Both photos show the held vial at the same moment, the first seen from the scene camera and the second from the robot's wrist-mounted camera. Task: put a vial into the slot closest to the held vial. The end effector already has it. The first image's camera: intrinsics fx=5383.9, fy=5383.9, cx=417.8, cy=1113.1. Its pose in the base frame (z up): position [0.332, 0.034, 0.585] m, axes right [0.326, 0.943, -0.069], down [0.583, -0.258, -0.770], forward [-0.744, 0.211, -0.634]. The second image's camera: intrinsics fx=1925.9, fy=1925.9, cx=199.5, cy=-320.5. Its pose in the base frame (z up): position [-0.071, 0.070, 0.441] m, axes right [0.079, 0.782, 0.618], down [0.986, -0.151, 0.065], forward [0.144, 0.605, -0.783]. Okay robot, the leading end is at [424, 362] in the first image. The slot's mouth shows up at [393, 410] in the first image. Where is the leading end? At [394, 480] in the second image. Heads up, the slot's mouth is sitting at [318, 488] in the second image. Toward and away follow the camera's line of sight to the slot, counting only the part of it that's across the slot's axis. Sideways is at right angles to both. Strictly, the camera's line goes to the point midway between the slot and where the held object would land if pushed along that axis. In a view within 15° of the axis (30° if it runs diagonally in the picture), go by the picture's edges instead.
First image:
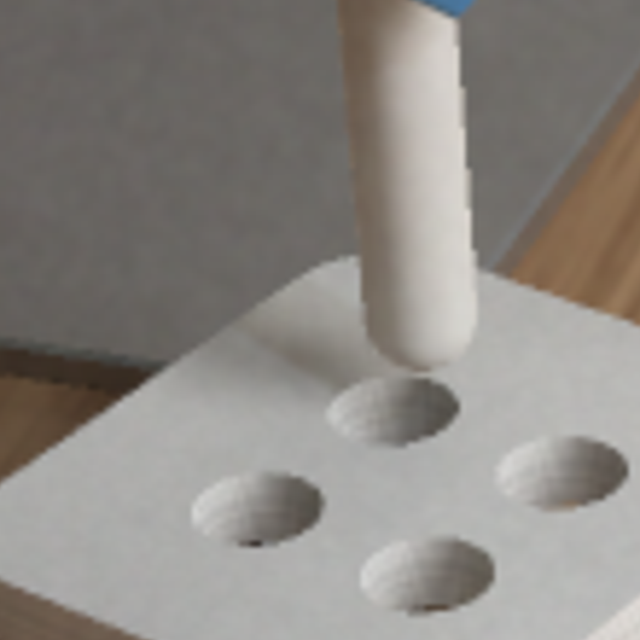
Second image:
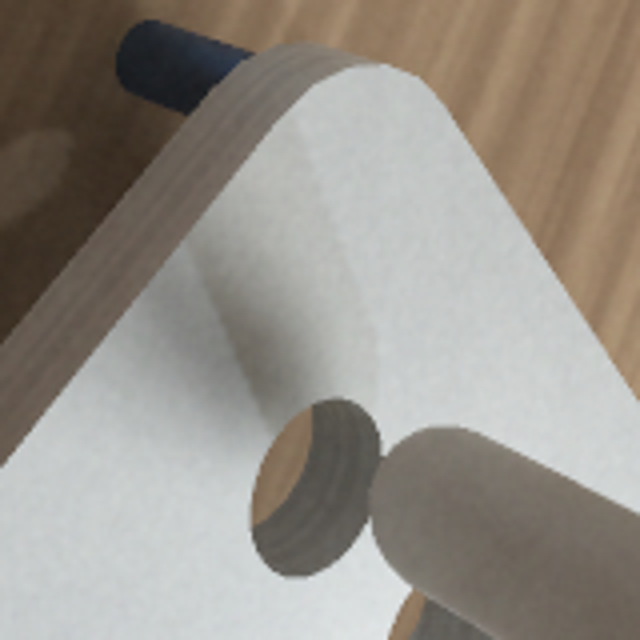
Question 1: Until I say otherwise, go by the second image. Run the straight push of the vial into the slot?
No. Move the vial 2.4 mm down in the image and 1.7 mm toward the camera. Then slide it straight in.
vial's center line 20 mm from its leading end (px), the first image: [405, 132]
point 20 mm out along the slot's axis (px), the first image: [374, 182]
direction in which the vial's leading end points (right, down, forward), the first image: [0.07, 0.77, 0.63]
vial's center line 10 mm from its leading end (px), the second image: [529, 555]
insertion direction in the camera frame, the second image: [-0.62, -0.06, 0.78]
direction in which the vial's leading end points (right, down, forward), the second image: [-0.62, -0.06, 0.78]
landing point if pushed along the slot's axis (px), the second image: [355, 458]
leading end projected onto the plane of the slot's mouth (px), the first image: [426, 398]
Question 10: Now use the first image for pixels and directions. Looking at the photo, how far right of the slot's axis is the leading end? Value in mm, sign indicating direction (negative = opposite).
2.6
